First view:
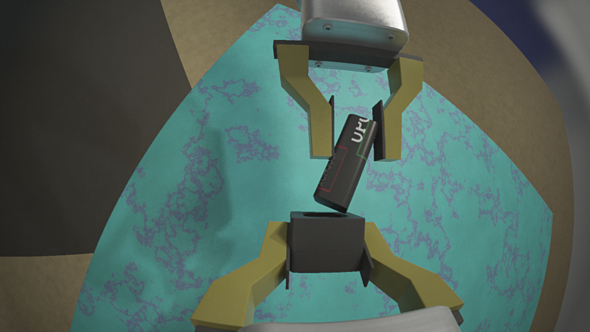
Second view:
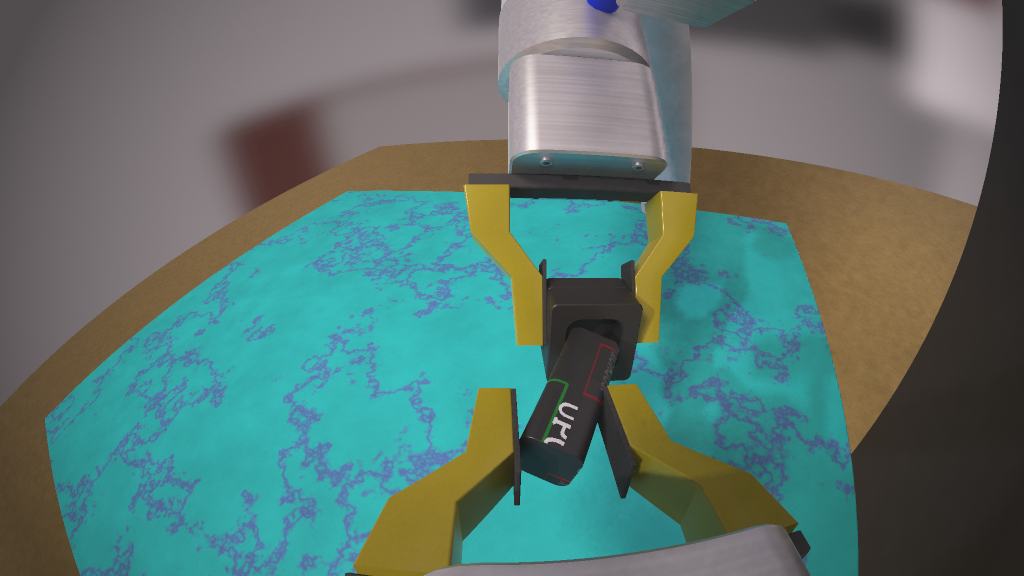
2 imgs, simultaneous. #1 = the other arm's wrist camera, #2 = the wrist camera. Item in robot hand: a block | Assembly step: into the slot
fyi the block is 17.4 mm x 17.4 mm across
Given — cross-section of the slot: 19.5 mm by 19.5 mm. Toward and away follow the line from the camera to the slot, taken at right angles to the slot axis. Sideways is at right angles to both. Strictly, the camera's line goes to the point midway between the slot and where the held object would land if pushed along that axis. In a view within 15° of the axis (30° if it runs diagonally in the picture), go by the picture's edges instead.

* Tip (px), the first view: (330, 205)
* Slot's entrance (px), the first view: (324, 214)
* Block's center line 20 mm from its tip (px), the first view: (345, 168)
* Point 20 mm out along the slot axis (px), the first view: (325, 173)
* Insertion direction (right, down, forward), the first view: [-0.03, 0.99, -0.11]
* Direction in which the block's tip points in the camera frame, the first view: [-0.43, 0.87, -0.26]
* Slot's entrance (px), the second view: (594, 345)
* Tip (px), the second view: (589, 352)
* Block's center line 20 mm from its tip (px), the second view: (573, 392)
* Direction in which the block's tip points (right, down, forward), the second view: [0.38, -0.50, 0.78]
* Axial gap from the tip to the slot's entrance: 4.7 mm
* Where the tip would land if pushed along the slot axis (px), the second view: (586, 344)
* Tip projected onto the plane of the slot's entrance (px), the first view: (329, 214)

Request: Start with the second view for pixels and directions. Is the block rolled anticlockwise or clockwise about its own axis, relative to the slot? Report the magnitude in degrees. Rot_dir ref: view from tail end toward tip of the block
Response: Clockwise, 14 degrees

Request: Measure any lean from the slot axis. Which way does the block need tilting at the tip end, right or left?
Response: Left

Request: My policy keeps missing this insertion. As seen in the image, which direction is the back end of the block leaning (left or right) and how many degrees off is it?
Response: Left, 26 degrees

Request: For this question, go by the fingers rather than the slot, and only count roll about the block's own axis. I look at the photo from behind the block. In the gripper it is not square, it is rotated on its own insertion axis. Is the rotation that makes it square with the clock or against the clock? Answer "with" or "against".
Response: against

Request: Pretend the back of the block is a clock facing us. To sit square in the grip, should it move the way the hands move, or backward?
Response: It should move backward, 12°.

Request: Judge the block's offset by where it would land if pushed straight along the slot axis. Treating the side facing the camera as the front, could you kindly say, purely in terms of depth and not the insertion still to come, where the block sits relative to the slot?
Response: In front of it

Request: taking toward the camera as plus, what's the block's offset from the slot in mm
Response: +1.5 mm
